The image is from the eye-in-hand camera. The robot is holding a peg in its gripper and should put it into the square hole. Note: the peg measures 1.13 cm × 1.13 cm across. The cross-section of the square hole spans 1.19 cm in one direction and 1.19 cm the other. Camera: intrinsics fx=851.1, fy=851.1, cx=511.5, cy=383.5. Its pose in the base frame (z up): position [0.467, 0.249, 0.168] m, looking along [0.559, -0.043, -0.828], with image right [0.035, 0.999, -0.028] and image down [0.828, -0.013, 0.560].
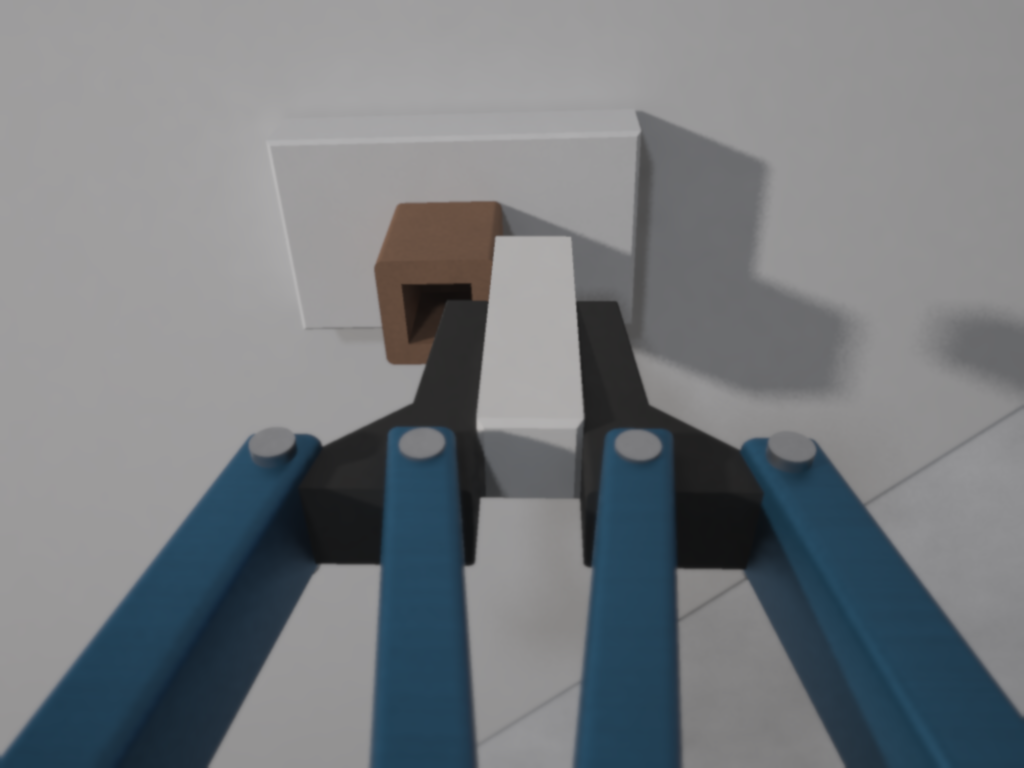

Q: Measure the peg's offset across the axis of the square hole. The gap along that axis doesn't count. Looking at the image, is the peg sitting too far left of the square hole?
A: No
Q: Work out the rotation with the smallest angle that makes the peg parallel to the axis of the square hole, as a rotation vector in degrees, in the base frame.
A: [0, 0, 0]
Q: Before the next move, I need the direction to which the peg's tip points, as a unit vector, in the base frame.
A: [0.00, 0.00, -1.00]
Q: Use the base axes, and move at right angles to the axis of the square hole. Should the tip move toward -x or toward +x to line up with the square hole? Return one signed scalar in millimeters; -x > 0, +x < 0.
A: -12.4
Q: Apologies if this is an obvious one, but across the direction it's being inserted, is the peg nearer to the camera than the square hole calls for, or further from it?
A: nearer
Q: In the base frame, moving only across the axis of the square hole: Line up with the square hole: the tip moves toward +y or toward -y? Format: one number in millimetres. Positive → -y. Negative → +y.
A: 16.5
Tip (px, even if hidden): (533, 268)
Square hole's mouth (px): (439, 314)
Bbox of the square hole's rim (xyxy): [401, 282, 475, 344]
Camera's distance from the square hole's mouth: 14.8 cm
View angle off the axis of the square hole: 30°
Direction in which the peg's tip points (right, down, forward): [0.03, -0.56, 0.83]
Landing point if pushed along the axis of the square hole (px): (533, 246)
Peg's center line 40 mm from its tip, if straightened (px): (530, 422)
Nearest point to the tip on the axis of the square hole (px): (434, 338)
